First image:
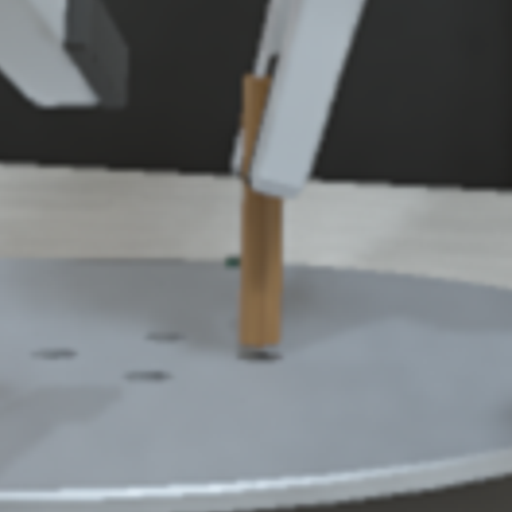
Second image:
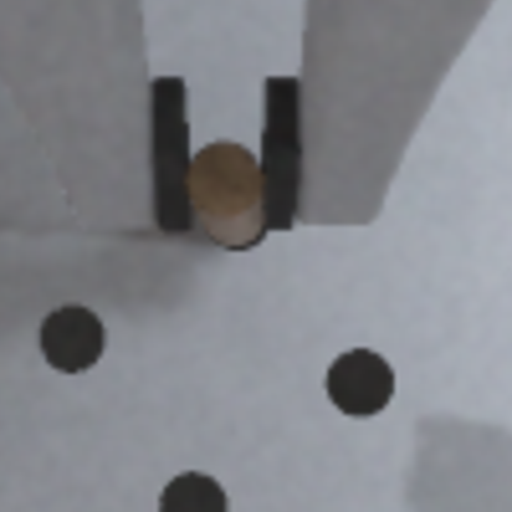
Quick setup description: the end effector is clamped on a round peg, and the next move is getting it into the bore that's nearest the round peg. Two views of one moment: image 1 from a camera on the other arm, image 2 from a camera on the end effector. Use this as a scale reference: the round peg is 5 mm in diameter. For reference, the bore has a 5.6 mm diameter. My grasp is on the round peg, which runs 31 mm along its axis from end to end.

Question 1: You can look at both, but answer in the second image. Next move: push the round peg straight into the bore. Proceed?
Yes. It's lined up and straight, so push it straight in.
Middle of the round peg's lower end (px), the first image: [259, 343]
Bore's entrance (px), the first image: [259, 356]
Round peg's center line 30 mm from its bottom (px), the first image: [265, 84]
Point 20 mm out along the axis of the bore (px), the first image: [264, 184]
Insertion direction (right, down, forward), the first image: [-0.03, 1.00, 0.00]
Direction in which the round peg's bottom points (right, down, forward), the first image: [-0.02, 1.00, -0.01]
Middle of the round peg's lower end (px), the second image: [233, 215]
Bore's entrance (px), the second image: [237, 216]
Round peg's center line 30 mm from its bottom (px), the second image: [224, 180]
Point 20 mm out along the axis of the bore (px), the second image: [235, 194]
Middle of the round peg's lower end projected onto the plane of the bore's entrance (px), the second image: [233, 217]
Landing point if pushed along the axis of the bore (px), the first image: [259, 356]
